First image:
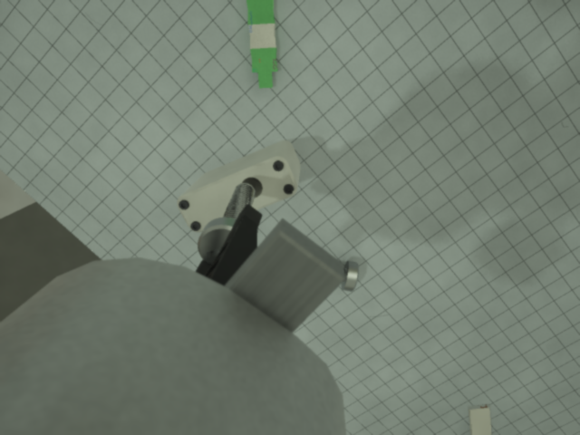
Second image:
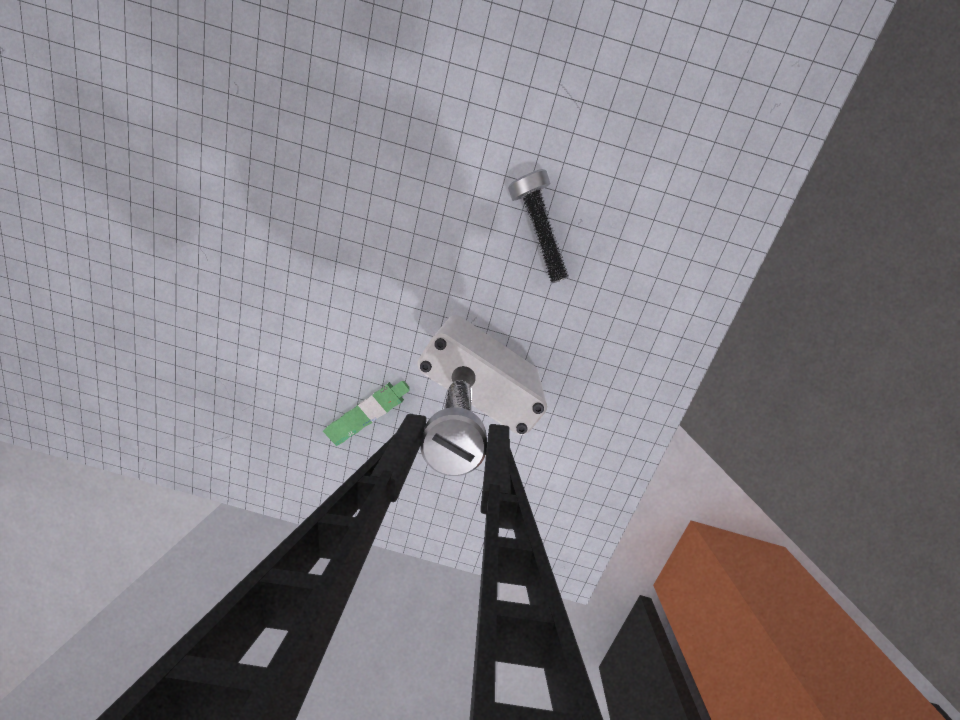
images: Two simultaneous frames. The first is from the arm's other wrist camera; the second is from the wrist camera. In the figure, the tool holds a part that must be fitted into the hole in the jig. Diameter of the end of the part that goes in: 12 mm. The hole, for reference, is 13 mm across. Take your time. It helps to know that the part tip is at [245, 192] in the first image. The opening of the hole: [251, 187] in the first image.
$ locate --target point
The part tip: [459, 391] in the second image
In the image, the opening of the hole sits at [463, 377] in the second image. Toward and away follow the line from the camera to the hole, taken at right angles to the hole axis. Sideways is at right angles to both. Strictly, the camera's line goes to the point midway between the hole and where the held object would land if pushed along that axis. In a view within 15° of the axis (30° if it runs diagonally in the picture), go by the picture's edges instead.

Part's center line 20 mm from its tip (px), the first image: [239, 208]
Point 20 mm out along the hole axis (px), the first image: [246, 198]
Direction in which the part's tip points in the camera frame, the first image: [0.04, -0.46, 0.89]
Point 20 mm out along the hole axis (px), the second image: [458, 392]
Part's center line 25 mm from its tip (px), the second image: [457, 409]
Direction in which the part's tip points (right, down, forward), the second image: [-0.02, -0.23, 0.97]
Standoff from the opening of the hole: 13.6 mm
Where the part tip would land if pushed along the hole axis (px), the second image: [463, 381]
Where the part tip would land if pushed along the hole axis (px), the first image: [248, 185]
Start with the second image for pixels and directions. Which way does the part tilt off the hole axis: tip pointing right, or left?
Left
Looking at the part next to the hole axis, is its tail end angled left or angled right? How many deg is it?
4° right
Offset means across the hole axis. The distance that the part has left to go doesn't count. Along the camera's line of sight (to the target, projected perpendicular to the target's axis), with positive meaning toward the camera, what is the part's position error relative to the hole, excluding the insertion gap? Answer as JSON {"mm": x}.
{"mm": -2.1}
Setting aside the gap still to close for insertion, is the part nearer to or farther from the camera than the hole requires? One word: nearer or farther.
farther
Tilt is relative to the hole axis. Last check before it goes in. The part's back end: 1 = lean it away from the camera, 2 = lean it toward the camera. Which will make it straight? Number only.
1
